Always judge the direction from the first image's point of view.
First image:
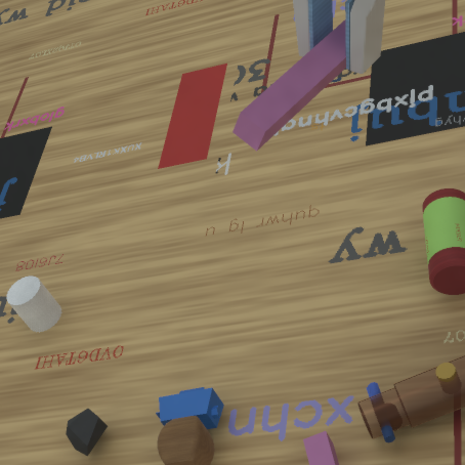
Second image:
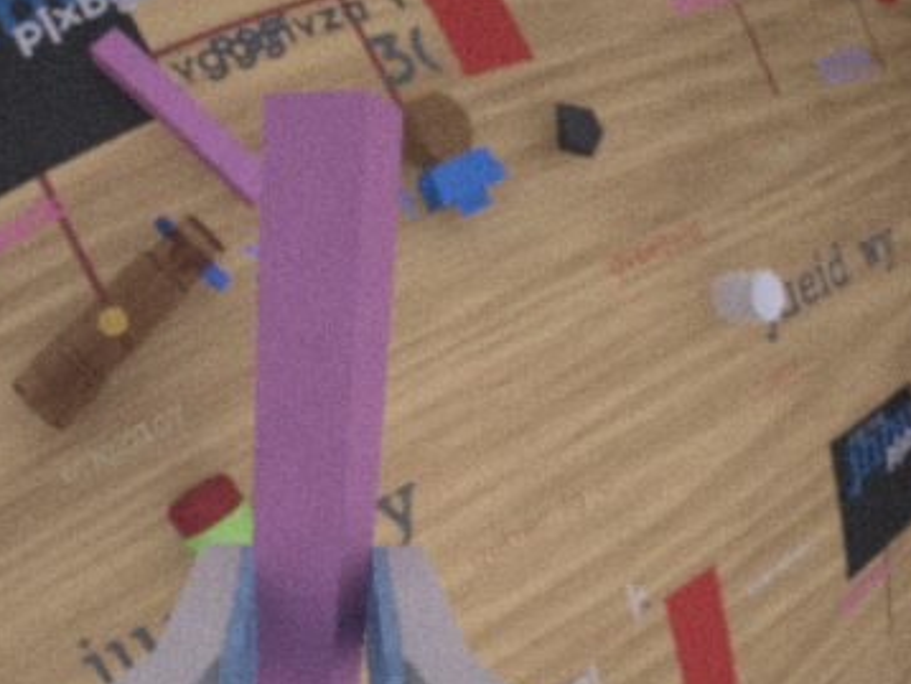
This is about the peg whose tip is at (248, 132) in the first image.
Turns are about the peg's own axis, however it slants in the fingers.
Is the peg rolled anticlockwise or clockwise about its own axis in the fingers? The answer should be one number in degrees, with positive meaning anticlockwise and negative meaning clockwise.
-24
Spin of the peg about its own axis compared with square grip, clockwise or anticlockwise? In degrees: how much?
Clockwise, 24 deg
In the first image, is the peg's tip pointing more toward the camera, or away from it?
Toward
